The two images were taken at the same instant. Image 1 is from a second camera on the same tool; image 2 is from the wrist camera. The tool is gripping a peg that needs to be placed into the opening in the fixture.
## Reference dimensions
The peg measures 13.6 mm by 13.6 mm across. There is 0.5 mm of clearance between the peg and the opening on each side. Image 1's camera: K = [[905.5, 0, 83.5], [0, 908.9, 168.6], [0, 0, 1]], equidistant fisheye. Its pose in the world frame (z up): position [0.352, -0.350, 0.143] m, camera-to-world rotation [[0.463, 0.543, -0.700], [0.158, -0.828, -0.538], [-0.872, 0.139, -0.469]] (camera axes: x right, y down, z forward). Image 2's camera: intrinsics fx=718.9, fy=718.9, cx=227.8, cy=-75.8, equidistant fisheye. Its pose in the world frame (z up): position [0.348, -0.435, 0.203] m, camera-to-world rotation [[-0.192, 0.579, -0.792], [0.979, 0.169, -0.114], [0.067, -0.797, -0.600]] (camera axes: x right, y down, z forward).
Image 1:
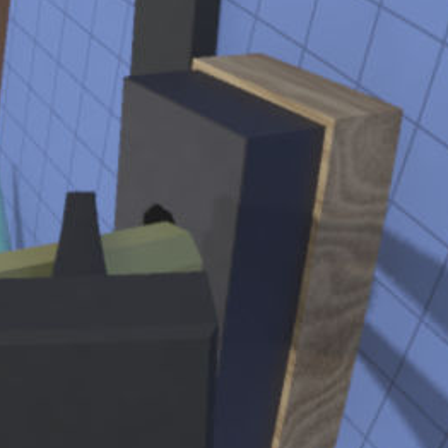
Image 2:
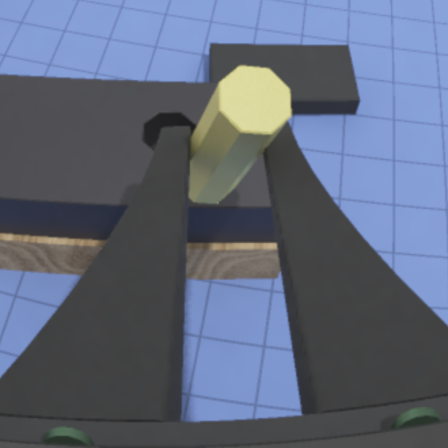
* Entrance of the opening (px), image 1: (159, 239)
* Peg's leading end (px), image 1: (171, 261)
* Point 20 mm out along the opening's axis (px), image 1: (77, 257)
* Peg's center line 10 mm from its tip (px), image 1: (135, 270)
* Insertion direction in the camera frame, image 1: [0.87, -0.14, 0.47]
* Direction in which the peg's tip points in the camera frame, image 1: [0.70, -0.08, 0.71]
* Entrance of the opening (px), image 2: (169, 132)
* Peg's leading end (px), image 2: (205, 176)
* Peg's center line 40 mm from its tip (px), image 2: (246, 114)
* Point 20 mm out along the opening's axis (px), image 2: (170, 86)
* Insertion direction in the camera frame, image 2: [-0.07, 0.80, 0.60]
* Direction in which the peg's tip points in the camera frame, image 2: [-0.22, 0.61, 0.76]
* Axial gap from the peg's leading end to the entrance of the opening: 13.9 mm
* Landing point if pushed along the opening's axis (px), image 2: (203, 205)
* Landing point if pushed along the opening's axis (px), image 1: (231, 247)
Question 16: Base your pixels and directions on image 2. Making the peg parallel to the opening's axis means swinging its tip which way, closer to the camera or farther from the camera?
Closer
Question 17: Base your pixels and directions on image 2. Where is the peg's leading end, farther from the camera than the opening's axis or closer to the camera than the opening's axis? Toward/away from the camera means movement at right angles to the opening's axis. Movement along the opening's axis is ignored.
Closer
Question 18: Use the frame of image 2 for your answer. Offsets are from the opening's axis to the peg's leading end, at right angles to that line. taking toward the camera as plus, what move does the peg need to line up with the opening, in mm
-23.2 mm
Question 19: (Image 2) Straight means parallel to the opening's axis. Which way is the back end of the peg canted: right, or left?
It's canted right.
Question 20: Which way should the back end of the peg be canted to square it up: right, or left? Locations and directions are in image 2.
It should be canted left.
